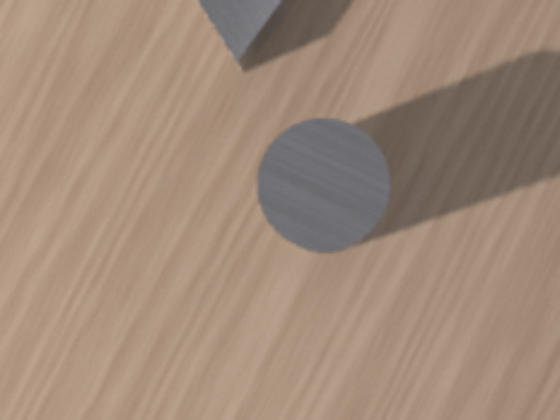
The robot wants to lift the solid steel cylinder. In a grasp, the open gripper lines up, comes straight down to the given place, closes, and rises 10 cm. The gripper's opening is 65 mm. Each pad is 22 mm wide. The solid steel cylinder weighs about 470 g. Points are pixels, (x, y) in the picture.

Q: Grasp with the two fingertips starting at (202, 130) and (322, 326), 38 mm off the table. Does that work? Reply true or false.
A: false
